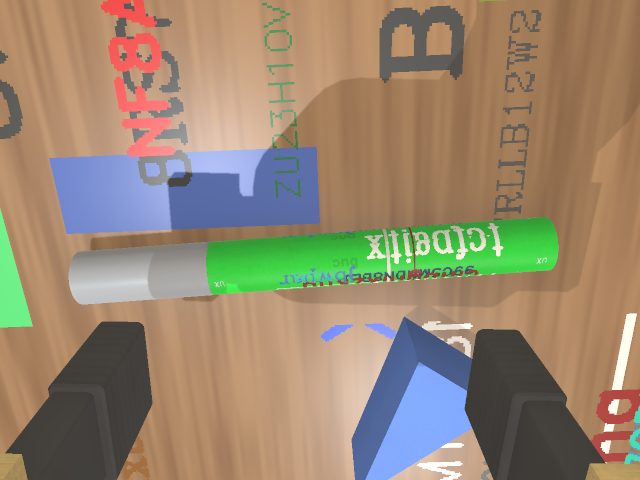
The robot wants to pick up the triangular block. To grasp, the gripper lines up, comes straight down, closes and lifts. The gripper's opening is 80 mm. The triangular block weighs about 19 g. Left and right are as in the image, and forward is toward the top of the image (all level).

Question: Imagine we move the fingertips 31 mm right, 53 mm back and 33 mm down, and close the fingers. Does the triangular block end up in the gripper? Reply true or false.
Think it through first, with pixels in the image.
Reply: Open fingertips: [287, 438] and [516, 442]
Their height above the table: 9 mm
Way in: clear.
The fingers overlap it by 18 mm from their tips.
Width at the pads: 17 mm
Once gripped, the pads press on it about 15° from head-on.
Weight: about 19 g
Center of mass: [415, 398], 22 mm horizontally from the middle of where it's gripped
The pads can hold that.
Answer: true

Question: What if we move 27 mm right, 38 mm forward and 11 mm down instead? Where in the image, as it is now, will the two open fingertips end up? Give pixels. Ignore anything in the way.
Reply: [256, 204] and [583, 212]

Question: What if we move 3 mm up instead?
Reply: [145, 372] and [472, 378]

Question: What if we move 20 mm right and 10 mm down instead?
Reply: [237, 343] and [535, 349]
